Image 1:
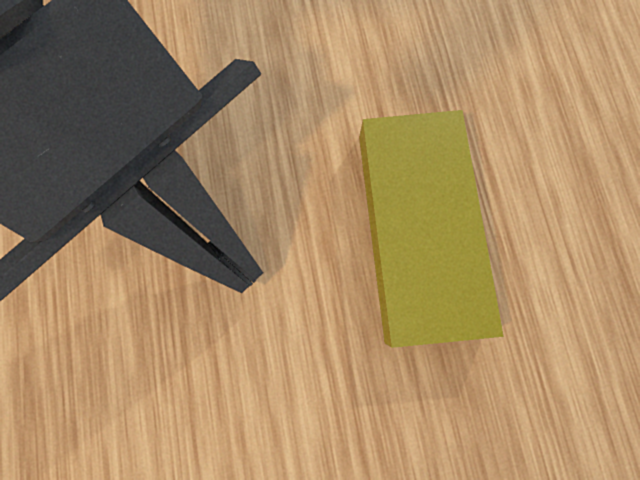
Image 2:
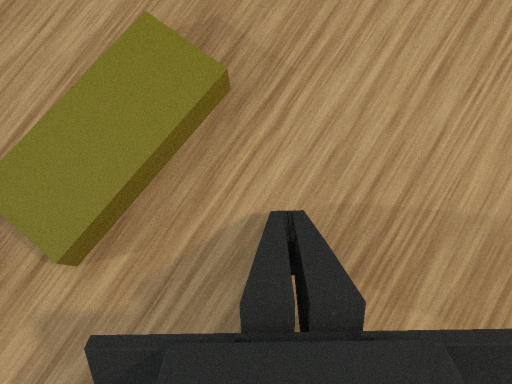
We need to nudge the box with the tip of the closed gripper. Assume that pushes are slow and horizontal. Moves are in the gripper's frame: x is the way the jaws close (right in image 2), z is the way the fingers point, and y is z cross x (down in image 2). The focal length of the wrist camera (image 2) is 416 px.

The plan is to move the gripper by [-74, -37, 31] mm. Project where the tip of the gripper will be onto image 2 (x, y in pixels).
[130, 132]

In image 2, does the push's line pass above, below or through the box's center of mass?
Above it

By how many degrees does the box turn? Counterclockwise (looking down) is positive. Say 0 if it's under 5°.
16
